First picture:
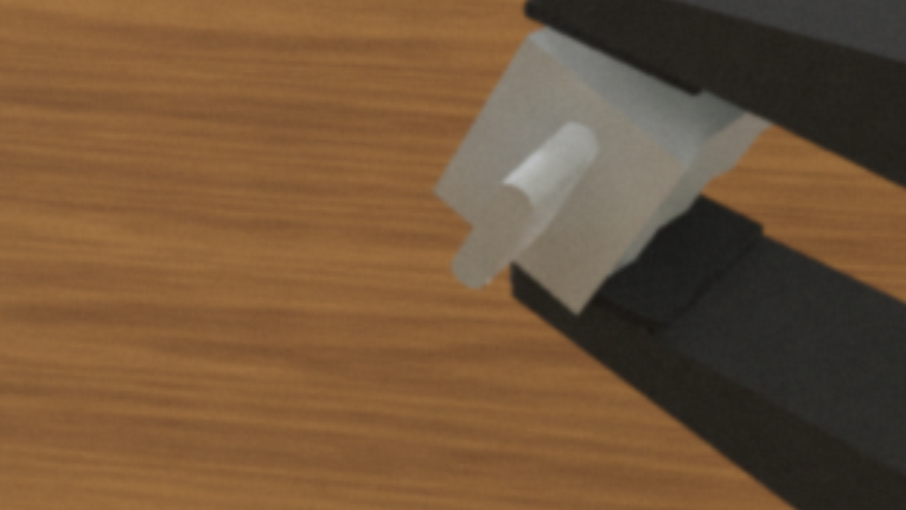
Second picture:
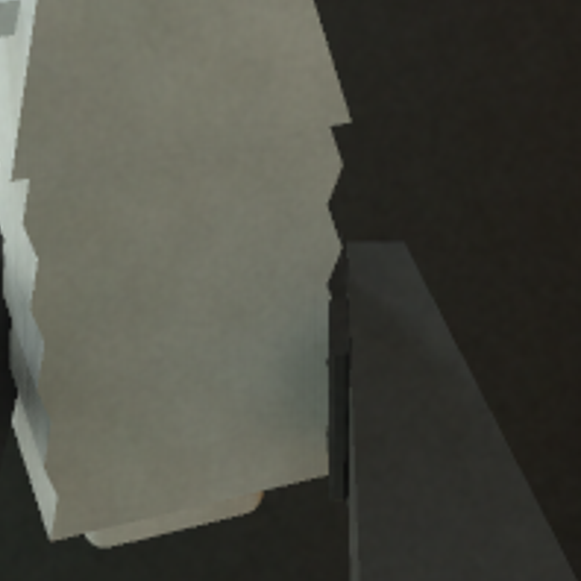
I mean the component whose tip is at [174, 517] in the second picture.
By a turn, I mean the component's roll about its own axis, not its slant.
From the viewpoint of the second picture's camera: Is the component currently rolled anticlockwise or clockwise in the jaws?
Anticlockwise

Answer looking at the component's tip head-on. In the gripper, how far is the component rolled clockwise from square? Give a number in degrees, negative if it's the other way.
20

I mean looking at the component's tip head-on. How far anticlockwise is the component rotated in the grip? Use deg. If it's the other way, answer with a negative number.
-20
